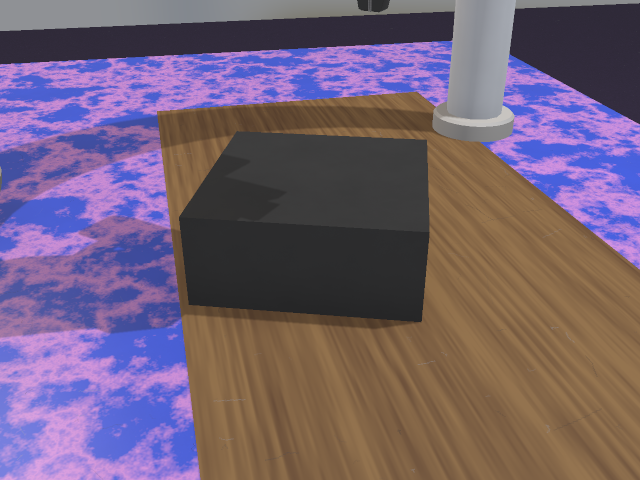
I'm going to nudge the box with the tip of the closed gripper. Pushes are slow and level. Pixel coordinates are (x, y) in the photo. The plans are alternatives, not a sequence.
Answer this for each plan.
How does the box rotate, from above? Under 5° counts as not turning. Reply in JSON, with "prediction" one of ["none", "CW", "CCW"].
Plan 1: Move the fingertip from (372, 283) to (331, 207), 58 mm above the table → {"prediction": "none"}
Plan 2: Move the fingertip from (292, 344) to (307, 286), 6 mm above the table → {"prediction": "none"}
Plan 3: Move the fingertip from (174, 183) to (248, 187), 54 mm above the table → {"prediction": "none"}
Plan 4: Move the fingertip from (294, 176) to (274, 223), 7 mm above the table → {"prediction": "CCW"}
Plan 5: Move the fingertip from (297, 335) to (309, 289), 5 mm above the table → {"prediction": "none"}
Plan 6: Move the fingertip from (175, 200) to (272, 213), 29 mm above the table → {"prediction": "none"}
